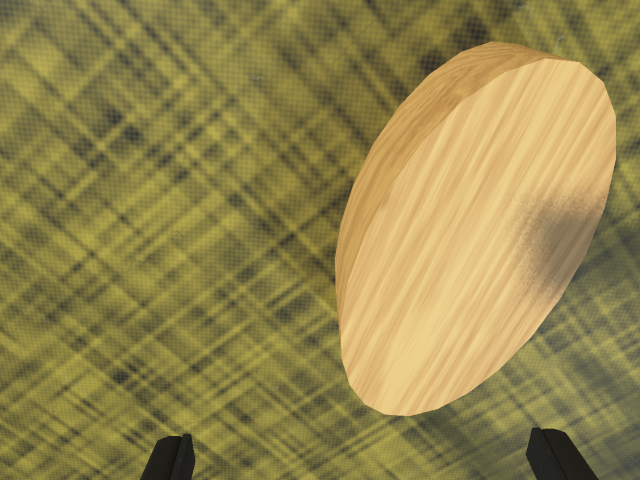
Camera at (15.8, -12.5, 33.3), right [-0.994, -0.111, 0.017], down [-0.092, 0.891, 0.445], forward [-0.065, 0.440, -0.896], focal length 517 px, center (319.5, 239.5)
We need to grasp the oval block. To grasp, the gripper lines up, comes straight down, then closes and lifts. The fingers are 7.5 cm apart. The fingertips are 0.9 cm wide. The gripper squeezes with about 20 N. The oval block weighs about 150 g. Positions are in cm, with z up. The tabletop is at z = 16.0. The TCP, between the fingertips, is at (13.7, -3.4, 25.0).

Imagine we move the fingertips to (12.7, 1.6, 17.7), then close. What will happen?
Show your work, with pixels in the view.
Open fingertips: (258, 389) and (448, 386)
Their height above the table: 1.7 cm
Way in: clear.
Between the pads: nothing. They close 0.5 cm to the side of it.
Answer: The fingers miss it, and close on air.

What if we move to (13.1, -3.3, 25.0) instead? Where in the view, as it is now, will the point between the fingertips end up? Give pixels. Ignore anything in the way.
(390, 450)

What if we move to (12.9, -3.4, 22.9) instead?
(386, 384)

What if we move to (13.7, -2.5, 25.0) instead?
(355, 471)
